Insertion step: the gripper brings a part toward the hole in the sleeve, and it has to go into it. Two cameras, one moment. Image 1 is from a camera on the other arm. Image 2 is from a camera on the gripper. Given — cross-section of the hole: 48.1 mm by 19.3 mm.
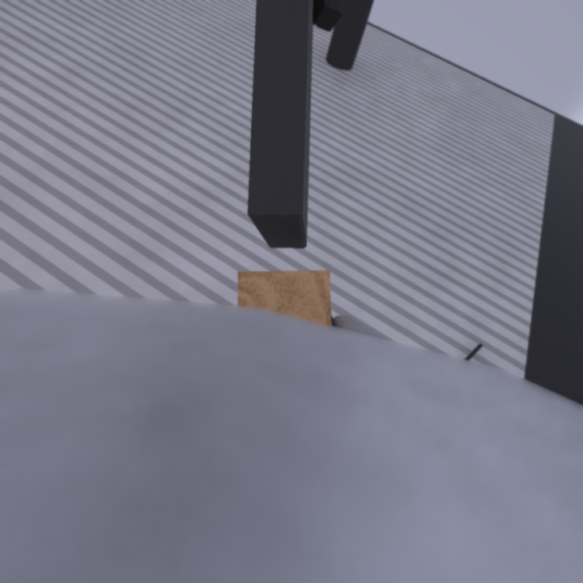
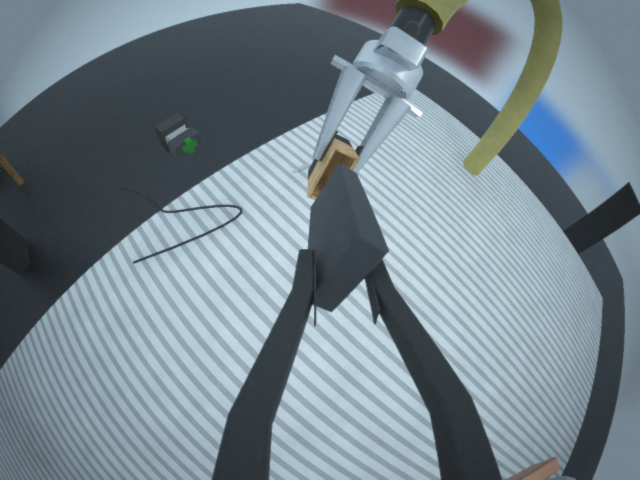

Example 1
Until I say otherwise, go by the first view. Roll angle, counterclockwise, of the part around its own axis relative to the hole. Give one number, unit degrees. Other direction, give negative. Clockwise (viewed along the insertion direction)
-4.8
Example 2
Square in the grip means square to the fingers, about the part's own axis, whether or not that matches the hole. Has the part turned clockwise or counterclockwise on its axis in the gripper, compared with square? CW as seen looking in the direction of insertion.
clockwise
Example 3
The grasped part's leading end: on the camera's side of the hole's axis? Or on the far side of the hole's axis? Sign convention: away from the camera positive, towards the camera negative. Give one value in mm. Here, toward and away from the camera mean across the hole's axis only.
3
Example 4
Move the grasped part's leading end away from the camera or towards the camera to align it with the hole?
towards
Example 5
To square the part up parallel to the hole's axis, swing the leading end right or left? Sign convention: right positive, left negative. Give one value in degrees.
2.9
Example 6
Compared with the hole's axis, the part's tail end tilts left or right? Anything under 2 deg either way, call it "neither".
right
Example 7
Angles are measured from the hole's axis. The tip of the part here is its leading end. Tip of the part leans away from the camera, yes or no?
Yes
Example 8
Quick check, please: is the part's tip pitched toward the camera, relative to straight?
No
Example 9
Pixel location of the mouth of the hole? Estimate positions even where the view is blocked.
(284, 284)
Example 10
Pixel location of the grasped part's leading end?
(282, 236)
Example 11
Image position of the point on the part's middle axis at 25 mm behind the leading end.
(284, 169)
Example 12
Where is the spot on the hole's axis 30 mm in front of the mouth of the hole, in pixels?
(283, 201)
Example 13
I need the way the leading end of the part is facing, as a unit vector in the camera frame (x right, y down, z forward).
[-0.03, 1.00, -0.07]
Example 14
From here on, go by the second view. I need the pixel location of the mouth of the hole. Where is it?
(332, 178)
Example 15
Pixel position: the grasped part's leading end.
(333, 189)
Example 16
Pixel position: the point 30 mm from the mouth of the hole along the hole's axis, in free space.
(335, 192)
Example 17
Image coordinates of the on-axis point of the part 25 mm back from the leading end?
(334, 201)
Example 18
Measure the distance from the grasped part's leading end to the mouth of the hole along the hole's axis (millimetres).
18
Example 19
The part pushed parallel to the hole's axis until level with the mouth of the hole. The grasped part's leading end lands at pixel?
(331, 181)
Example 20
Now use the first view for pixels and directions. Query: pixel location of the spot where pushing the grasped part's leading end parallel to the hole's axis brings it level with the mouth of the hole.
(283, 285)
